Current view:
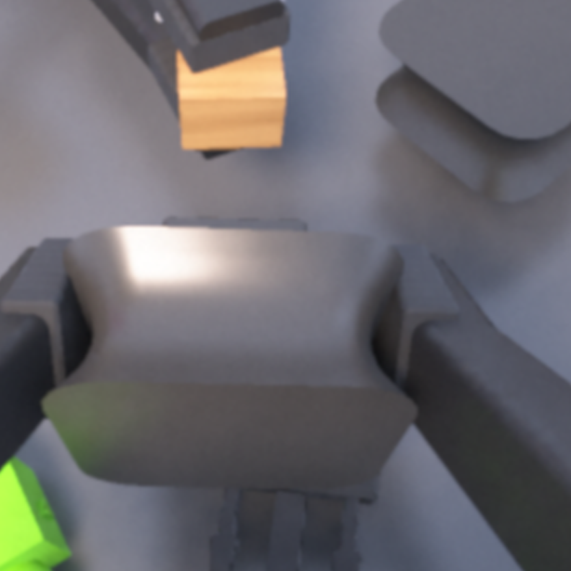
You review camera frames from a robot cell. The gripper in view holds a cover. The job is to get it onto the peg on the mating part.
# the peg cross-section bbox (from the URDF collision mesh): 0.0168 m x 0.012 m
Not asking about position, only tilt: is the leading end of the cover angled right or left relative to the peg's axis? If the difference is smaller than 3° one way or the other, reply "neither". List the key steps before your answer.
Leading end at [234, 247]
30 mm back along its center line: [230, 434]
If it were straight, that would be at [248, 434]
The difference has a component of 18.3 px left
At about 7.34 px/mm, that's 18.3 / 7.34 = 2.5 mm
Its back end leans asin(2.5 / 30) = 5° that way, so its leading end points right
Final answer: right

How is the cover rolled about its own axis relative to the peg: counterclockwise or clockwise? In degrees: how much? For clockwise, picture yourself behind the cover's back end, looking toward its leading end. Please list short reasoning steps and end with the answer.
Across its leading end, its midline runs from [166, 245] to [302, 248]
Matched to the peg, that would run from [166, 245] to [302, 249]
So it's rolled about 0°
Final answer: 0°

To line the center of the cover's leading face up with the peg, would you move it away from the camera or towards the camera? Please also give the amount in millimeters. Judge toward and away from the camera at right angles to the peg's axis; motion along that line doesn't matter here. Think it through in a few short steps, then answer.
Leading end at [234, 247], peg at [232, 124]
Gap along the axis ≈ 22.2 mm
Pushed straight on, it lands at [226, 133]
Its miss has a component of 8.9 px away from the camera
Scale that way ≈ 4.02 px/mm
Offset = 8.9 / 4.02 = 2.2 mm
Final answer: towards, 2.2 mm

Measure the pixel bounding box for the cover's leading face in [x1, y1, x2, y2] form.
[162, 215, 307, 275]

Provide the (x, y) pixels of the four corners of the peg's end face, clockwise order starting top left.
[179, 100], [285, 96], [280, 146], [182, 149]

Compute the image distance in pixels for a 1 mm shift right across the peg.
6.1
